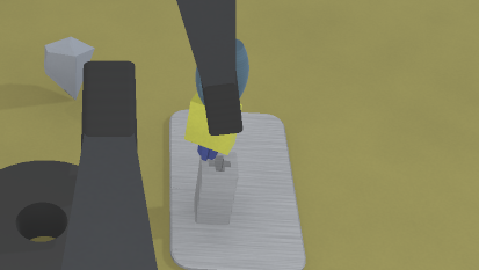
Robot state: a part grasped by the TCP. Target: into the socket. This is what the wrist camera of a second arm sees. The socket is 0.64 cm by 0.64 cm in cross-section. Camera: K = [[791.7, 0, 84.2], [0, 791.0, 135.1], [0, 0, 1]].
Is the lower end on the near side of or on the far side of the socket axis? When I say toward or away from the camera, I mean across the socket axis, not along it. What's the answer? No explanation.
Far side

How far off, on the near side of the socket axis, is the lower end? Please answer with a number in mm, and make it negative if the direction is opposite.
-1.3

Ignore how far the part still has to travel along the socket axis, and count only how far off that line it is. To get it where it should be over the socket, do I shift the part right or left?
right

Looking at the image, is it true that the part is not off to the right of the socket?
Yes

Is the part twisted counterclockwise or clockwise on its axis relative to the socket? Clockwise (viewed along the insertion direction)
Clockwise

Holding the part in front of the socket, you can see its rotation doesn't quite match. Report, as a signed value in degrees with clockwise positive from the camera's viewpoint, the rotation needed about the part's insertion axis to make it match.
-24 degrees

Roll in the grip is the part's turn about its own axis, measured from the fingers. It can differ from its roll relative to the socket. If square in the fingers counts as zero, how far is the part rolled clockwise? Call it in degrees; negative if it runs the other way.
+24
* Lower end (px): (206, 156)
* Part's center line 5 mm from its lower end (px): (208, 144)
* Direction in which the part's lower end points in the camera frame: [-0.03, 0.74, 0.68]

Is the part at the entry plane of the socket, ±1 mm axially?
Yes
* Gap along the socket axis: 0.7 mm
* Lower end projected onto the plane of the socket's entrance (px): (206, 158)
